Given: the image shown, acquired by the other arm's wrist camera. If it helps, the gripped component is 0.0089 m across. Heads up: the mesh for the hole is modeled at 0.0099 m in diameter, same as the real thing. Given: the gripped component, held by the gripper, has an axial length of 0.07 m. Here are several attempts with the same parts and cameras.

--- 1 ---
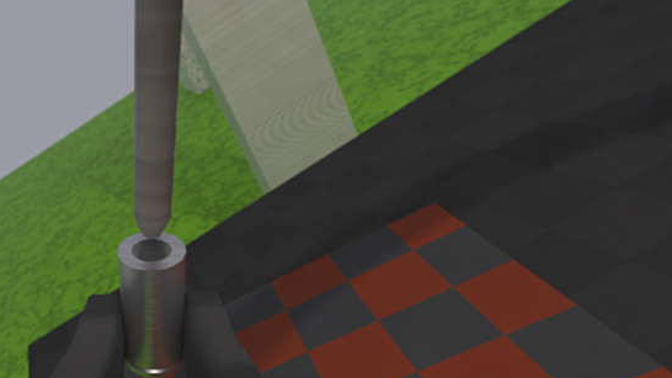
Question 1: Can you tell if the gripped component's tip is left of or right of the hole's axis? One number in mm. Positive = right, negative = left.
0.1

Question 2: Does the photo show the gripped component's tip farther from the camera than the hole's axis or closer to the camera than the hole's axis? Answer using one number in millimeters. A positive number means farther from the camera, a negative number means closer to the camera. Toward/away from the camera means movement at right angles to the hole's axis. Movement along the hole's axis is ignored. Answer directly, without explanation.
-0.3

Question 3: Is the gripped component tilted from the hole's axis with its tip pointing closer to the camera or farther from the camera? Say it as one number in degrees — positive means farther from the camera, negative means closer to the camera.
1.0
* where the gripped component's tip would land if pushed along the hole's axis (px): (152, 250)
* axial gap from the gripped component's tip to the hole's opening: 5.0 mm

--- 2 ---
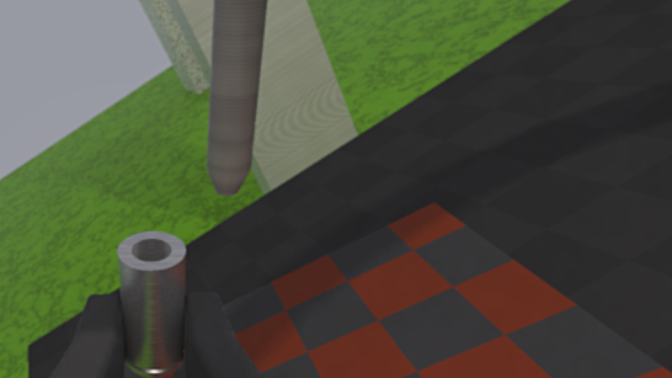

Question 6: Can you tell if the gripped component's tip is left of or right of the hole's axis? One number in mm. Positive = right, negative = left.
16.6

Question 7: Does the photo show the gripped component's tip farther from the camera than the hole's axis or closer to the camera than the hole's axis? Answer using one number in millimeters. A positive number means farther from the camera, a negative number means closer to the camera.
-7.4

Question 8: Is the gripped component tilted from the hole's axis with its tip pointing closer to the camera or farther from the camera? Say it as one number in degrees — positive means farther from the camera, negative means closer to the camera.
0.0
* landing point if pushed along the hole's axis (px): (221, 269)
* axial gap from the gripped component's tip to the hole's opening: 20.6 mm

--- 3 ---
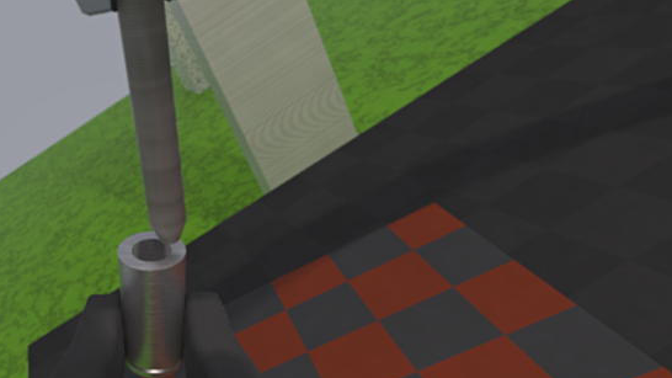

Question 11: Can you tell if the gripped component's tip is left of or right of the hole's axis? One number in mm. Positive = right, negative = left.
4.6

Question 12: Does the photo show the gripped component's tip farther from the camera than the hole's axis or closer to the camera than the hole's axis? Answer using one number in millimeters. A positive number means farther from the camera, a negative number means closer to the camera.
0.9

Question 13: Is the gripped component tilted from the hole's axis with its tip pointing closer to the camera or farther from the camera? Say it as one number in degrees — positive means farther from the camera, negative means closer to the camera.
1.1
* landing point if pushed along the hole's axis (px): (170, 247)
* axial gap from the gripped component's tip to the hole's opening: 2.6 mm

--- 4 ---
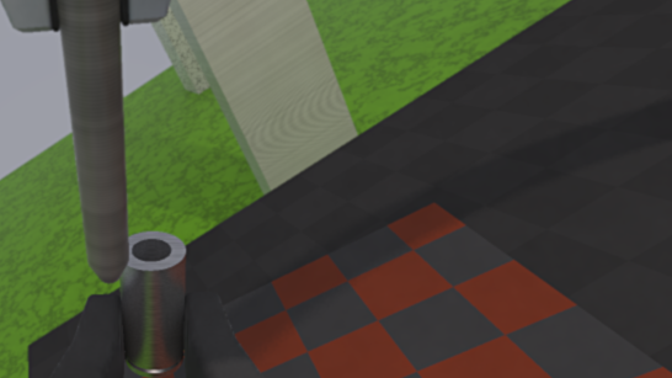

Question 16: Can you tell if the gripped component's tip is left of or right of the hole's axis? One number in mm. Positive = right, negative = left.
-10.0

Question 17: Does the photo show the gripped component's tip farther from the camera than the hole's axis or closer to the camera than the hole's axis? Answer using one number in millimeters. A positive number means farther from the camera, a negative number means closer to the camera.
-15.0

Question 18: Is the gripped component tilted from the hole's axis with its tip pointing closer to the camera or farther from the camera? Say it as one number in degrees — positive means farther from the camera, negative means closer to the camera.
9.1
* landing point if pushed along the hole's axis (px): (111, 290)
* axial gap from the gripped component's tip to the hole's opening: 4.3 mm

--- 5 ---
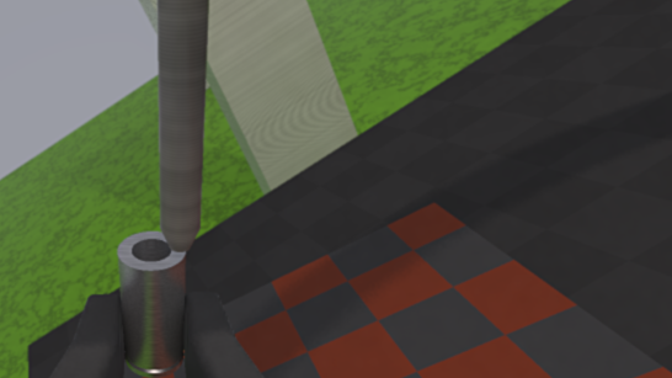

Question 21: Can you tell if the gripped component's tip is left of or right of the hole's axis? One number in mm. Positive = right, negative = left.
6.7

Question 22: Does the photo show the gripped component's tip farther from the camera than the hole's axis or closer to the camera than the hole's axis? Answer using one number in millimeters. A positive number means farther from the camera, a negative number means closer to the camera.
-6.9

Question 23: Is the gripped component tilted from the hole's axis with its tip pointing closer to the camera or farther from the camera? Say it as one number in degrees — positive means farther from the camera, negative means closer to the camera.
0.0
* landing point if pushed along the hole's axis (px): (179, 266)
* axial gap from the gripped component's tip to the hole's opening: 5.7 mm

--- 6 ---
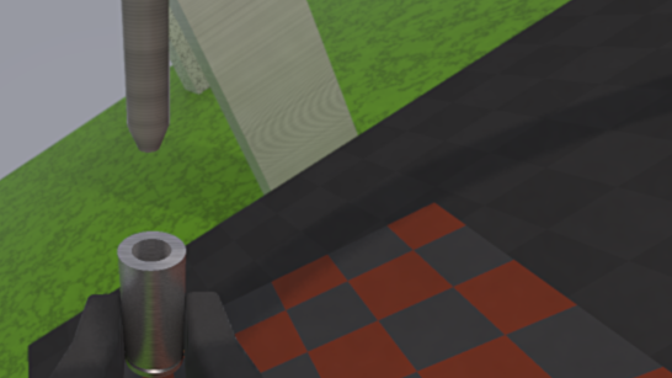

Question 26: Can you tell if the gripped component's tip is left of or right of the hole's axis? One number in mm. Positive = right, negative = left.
0.0

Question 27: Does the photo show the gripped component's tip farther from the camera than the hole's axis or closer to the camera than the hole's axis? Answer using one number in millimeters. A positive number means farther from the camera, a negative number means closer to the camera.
0.0

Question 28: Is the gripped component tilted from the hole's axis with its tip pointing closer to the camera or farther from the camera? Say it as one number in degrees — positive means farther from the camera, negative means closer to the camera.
0.0
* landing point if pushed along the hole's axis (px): (151, 250)
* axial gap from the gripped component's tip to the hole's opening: 26.9 mm

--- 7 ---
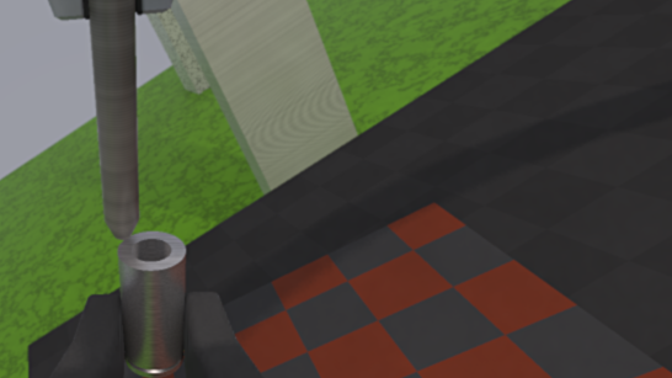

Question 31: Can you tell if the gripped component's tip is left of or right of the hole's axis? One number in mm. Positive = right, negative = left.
-7.1

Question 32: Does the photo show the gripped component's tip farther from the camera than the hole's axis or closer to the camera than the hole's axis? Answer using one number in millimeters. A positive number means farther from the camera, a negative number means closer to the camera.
7.1

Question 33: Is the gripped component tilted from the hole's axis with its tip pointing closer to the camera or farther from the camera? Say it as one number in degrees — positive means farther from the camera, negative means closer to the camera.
5.2
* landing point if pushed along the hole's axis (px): (122, 235)
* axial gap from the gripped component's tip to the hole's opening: 0.4 mm

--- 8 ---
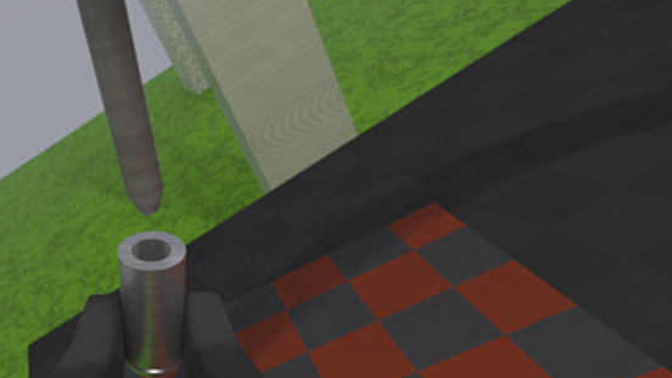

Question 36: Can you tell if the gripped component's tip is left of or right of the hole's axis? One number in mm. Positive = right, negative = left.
-0.3

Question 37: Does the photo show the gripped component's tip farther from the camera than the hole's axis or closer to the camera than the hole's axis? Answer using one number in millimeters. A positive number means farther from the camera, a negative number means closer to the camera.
1.9

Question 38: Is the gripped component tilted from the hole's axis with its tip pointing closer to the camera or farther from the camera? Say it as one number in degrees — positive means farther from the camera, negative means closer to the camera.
1.0
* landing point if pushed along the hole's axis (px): (150, 245)
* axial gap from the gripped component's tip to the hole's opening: 10.4 mm
